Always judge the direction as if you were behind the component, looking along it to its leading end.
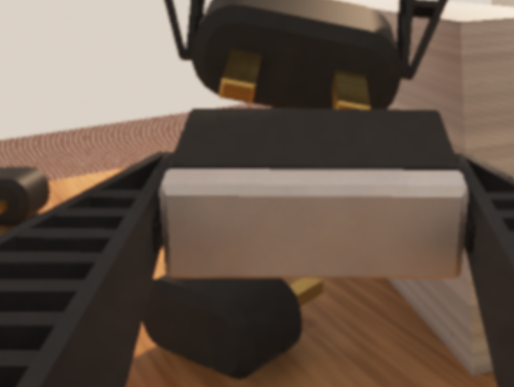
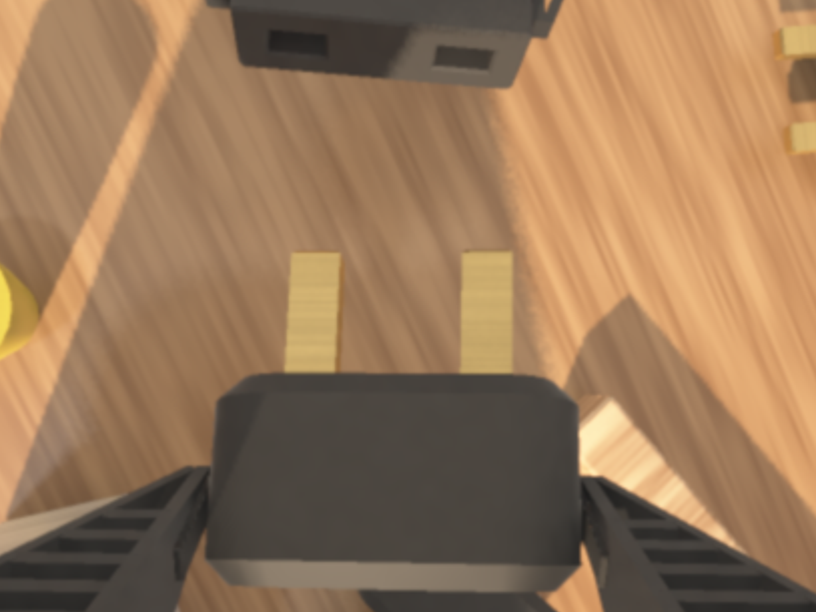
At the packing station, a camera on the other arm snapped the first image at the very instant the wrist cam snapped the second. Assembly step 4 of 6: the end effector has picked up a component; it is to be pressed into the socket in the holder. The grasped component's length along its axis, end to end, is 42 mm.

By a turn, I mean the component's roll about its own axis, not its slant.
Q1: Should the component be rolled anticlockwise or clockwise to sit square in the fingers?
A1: Clockwise
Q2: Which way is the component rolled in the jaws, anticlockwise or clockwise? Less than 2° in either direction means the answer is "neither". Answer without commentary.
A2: Anticlockwise
